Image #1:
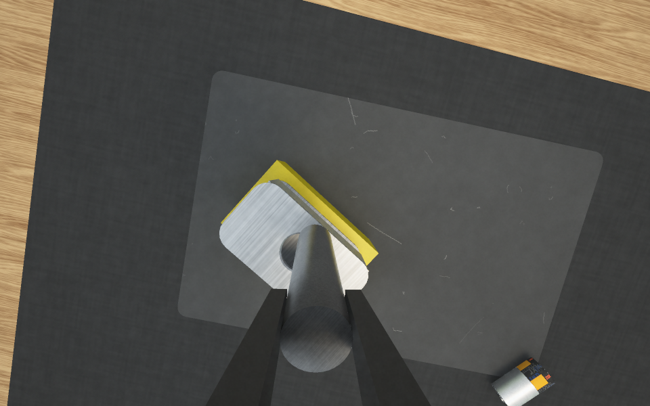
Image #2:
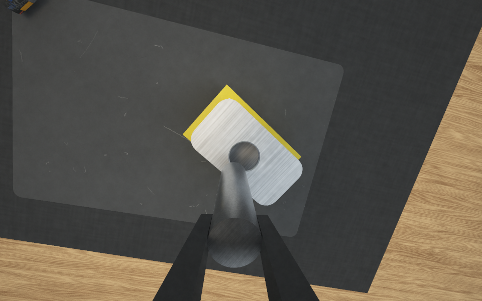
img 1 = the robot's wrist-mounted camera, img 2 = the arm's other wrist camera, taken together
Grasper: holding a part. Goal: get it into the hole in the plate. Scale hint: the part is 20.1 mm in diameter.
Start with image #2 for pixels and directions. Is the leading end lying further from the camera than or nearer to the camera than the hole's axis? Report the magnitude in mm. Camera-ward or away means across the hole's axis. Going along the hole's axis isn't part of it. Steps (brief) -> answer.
Image #2: leading end at [233, 174], hole at [244, 157]
Image #1: leading end at [314, 240], hole at [300, 253]
Let g be the gap along the axis, d the offset away from image #2's camera, and s the offset to the right in image #2
s ≈ -12.0 mm
In image #2 it looks 9.8 mm out along the axis: 0.25 g + 0.96 d + 0.13 s = 9.8
In image #1 it looks -9.4 mm out along the axis: 0.3 g - 0.84 d + 0.46 s = -9.4
Solving: g = 11.7 mm, d = 8.8 mm
=> Further, 8.8 mm
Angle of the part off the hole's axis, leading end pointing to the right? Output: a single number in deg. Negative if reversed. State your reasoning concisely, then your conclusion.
Leading end at [233, 174]
50 mm back along its center line: [234, 198]
If it were straight, that would be at [237, 201]
The difference has a component of 2.0 px to the left
At about 1.75 px/mm, that's 2.0 / 1.75 = 1.1 mm
Its back end leans asin(1.1 / 50) = 1° that way, so its leading end points to the right
=> 1
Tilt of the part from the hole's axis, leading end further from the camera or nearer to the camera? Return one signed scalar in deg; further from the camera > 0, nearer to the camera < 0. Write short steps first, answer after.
Leading end at [233, 174]
50 mm back along its center line: [234, 198]
If it were straight, that would be at [237, 201]
The difference has a component of 4.2 px nearer to the camera
At about 1.62 px/mm, that's 4.2 / 1.62 = 2.6 mm
Its back end leans asin(2.6 / 50) = 3° that way, so its leading end points further from the camera
=> 3
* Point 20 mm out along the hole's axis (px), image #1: [297, 263]
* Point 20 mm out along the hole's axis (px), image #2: [246, 163]
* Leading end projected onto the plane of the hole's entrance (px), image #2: [233, 169]
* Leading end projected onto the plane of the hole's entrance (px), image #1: [315, 236]
